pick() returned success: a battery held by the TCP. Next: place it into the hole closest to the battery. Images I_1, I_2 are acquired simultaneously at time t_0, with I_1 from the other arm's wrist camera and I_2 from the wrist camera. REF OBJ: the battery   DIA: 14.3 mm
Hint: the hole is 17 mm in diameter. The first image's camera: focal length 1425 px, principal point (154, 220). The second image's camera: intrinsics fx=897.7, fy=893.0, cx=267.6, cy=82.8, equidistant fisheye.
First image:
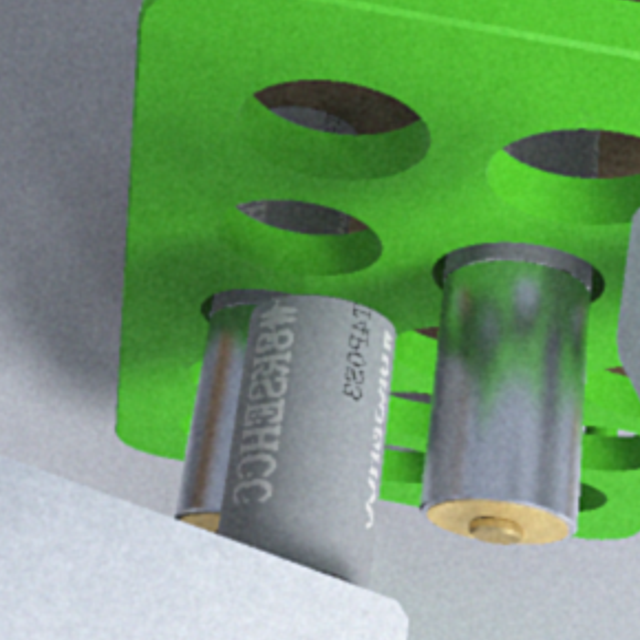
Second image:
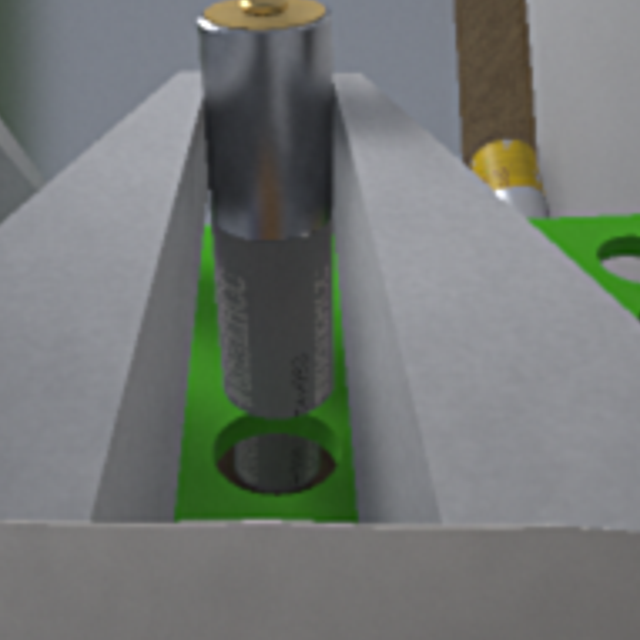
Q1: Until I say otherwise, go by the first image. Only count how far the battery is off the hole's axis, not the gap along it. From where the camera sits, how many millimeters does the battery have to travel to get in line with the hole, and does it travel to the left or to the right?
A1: 3.7 mm, to the left

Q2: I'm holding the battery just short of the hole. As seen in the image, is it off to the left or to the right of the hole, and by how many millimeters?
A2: To the right, 3.7 mm

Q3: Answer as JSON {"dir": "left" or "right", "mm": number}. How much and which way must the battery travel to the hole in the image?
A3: {"dir": "left", "mm": 3.7}
